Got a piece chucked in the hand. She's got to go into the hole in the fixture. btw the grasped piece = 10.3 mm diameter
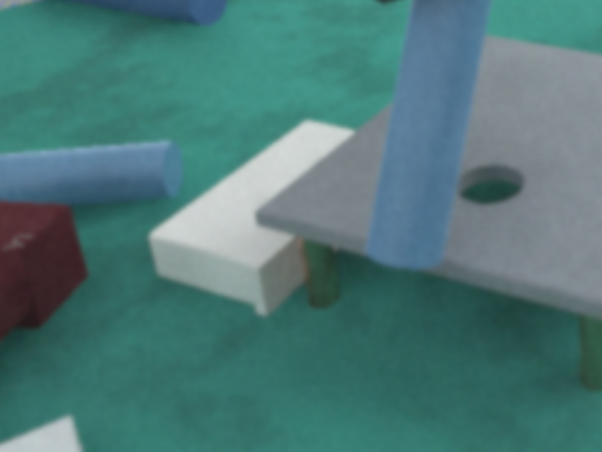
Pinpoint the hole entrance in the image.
(490, 183)

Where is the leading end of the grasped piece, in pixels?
(404, 253)

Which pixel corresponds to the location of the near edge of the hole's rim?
(493, 203)

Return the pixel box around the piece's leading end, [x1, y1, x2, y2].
[365, 239, 442, 268]

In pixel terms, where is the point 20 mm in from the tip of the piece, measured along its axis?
(432, 107)

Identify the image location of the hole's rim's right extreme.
(524, 179)

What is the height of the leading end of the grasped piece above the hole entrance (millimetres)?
2.1 mm

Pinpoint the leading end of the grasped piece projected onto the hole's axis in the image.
(489, 172)

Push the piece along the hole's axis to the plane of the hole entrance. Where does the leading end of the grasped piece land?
(406, 266)

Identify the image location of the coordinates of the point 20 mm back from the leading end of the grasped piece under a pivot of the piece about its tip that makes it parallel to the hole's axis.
(390, 122)

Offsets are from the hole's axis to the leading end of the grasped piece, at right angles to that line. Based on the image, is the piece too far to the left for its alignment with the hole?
Yes

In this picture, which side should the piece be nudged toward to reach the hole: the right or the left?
It should be nudged toward the right.

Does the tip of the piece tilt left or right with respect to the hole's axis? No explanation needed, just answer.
left

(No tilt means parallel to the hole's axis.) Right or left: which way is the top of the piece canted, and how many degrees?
Right, 15 degrees

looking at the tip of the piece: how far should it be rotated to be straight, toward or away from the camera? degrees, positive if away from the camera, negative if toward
+16°

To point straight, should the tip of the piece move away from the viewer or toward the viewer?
away

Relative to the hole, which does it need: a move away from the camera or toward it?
away
